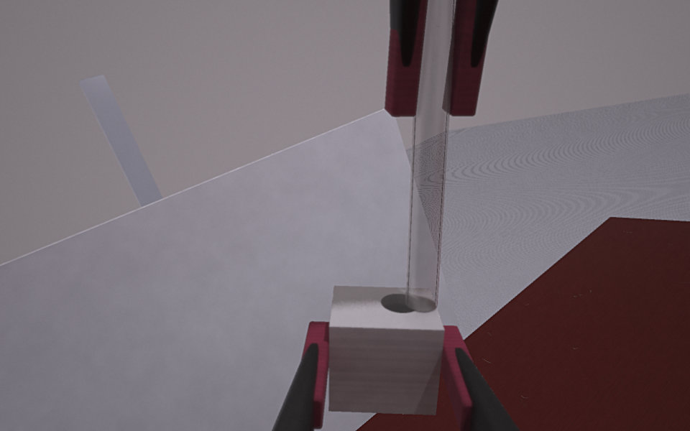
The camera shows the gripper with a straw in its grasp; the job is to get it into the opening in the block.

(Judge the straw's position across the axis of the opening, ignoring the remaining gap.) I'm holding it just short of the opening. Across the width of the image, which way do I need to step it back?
To the left.
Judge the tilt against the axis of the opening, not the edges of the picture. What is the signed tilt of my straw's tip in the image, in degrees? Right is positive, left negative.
2°
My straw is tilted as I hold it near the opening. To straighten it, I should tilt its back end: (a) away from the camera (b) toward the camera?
b
